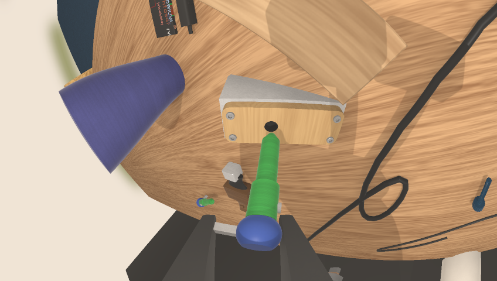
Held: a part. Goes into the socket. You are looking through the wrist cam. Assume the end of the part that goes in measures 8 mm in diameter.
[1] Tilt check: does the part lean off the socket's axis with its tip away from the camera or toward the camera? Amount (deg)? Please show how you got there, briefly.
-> If it were straight, the part would be seen about 41° from end-on
It's seen about 43° from end-on
Its tail end leans 43 - 41 = 2° away from the camera, so its tip points toward the camera
Answer: 2 degrees toward
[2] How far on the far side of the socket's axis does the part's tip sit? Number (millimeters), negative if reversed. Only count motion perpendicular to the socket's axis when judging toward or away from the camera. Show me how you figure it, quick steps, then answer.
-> Tip at [271, 135], socket at [271, 126]
Gap along the axis ≈ 6.2 mm
Pushed straight in, it lands at [271, 128]
Its miss has a component of 2.0 px away from the camera
Scale that way ≈ 1.22 px/mm
Offset = 2.0 / 1.22 = 1.6 mm
Answer: 1.6
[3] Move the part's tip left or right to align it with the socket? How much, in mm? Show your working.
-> Tip at [271, 135], socket at [271, 126]
Gap along the axis ≈ 6.2 mm
Pushed straight in, it lands at [271, 128]
Its miss has a component of 0.0 px right
Scale that way ≈ 1.57 px/mm
Offset = 0.0 / 1.57 = 0.0 mm
Answer: 0.0 mm
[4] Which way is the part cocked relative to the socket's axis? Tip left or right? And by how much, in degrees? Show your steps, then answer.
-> Tip at [271, 135]
50 mm back along its center line: [262, 212]
If it were straight, that would be at [273, 211]
The difference has a component of 11.6 px left
At about 2.27 px/mm, that's 11.6 / 2.27 = 5.1 mm
Its tail end leans asin(5.1 / 50) = 6° that way, so its tip points right
Answer: 6 degrees right
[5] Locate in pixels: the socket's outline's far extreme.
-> [271, 131]
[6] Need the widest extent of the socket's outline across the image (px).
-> 14
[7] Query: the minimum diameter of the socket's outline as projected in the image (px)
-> 11
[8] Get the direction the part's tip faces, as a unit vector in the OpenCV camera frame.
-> [0.16, -0.71, 0.69]
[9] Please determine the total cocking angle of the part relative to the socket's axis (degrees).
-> 6
